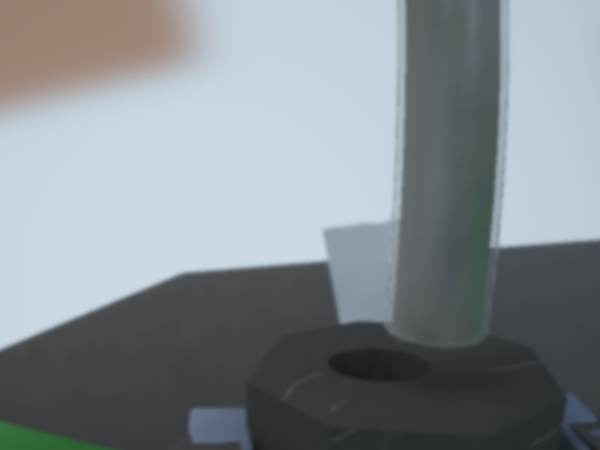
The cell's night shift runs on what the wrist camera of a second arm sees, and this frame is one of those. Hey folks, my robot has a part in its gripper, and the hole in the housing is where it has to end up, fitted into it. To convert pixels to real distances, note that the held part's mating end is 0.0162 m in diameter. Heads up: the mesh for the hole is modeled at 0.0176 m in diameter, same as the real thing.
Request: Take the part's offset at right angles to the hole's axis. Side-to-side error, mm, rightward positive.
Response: 8.8 mm
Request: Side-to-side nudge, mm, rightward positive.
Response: -8.8 mm
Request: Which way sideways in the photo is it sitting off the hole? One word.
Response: right
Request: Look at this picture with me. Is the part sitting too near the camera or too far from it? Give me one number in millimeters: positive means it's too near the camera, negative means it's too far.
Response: +6.8 mm
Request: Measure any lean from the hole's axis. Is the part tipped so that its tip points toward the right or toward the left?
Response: Its tip points toward the left.
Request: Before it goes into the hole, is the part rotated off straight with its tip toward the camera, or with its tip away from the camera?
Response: It's rotated with its tip away from the camera.
